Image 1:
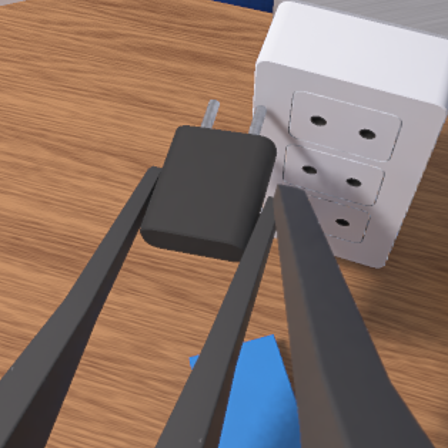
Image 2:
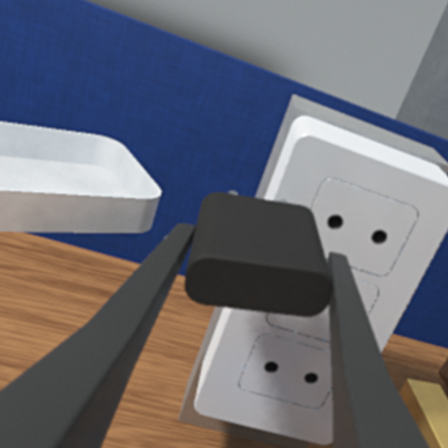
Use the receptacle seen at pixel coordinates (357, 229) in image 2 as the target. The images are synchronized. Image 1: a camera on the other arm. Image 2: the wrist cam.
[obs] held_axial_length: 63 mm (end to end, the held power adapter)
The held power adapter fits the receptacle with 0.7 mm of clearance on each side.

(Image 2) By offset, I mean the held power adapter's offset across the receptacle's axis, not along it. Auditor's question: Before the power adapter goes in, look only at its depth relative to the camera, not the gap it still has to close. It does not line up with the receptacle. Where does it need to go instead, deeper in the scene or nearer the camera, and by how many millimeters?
Deeper in the scene, 18.3 mm
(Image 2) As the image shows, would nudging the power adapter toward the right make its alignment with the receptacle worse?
No
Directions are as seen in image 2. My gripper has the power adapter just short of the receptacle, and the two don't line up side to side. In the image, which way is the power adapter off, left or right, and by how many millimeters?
Left, 36.7 mm
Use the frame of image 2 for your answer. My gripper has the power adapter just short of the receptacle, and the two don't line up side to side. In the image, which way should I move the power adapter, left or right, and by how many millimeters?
Right, 36.7 mm
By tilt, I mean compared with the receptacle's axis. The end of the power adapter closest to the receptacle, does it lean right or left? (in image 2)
It leans left.
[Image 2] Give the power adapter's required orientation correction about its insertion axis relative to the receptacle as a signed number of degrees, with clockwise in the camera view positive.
9°
